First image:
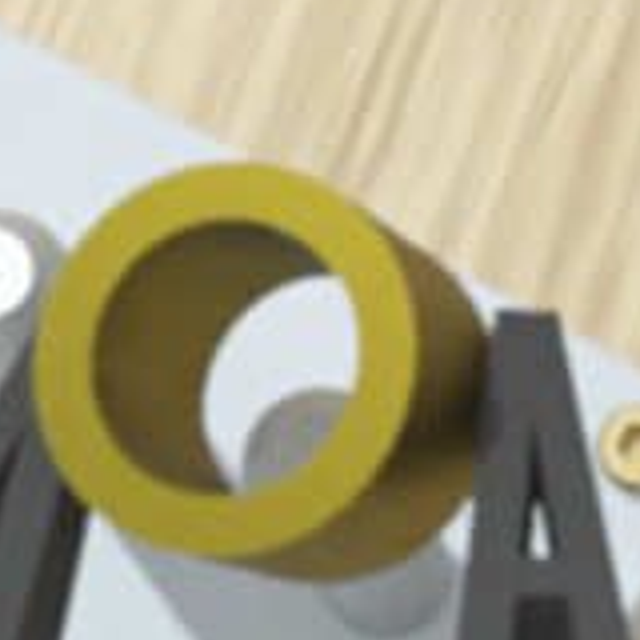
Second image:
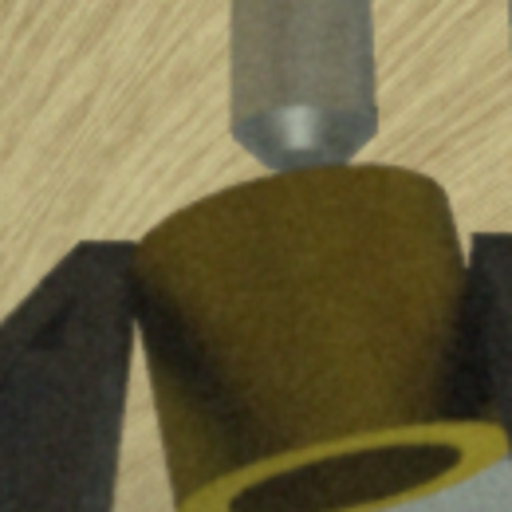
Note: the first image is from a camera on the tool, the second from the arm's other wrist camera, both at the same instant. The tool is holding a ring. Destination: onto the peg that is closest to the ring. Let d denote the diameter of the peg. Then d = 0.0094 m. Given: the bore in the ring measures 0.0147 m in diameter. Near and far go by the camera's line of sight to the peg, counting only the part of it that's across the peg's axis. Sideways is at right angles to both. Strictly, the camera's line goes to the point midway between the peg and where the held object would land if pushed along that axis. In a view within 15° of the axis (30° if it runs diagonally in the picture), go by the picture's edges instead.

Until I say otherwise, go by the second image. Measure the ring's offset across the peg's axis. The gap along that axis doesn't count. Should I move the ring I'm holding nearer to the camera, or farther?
I should move it nearer.

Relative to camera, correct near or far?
Near

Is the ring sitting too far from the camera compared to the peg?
Yes

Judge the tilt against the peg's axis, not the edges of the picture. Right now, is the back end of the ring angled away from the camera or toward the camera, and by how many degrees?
Toward the camera, 5 degrees

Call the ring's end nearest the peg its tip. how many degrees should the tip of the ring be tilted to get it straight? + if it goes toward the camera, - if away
+5°

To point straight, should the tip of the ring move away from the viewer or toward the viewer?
toward

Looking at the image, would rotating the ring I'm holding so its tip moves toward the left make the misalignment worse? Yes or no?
Yes

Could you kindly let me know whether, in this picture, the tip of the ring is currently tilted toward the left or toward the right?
The tip is tilted toward the left.

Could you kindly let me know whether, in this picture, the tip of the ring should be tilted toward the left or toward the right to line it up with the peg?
The tip should be tilted toward the right.

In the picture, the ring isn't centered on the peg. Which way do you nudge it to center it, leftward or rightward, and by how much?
Rightward, 1.2 mm

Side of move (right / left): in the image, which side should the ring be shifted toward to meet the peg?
Right

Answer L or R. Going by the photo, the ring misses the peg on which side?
L
